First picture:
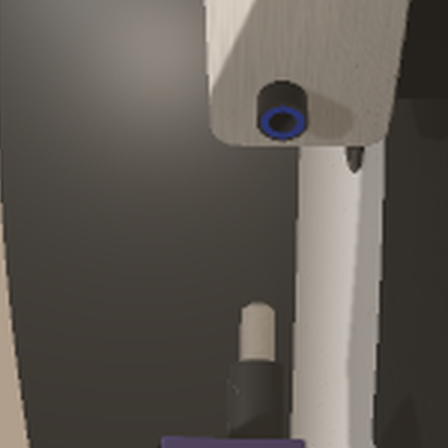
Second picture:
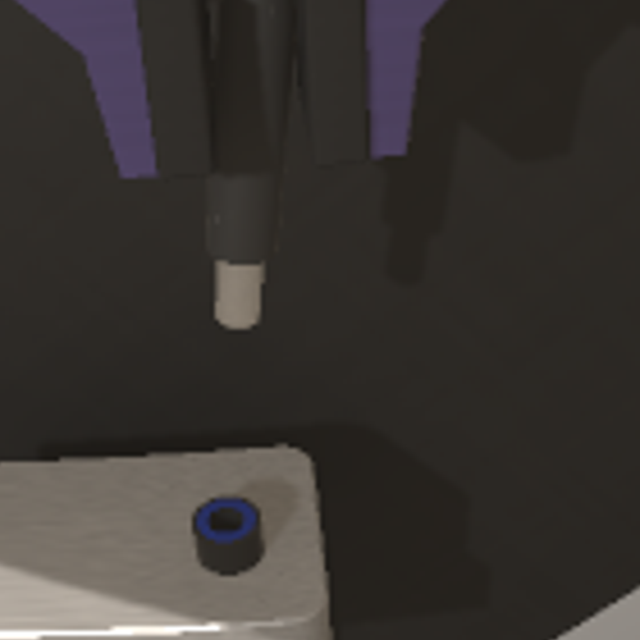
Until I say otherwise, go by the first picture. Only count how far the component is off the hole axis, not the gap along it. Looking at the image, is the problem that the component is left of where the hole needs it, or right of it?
It's left of it.
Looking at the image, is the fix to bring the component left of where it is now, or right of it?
The fix is to bring it right.
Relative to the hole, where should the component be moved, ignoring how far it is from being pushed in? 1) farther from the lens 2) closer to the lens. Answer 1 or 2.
2
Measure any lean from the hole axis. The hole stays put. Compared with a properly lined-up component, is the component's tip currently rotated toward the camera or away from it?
The tip is rotated 8.2° toward the camera.
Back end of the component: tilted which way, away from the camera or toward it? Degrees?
Away from the camera, 8.2°
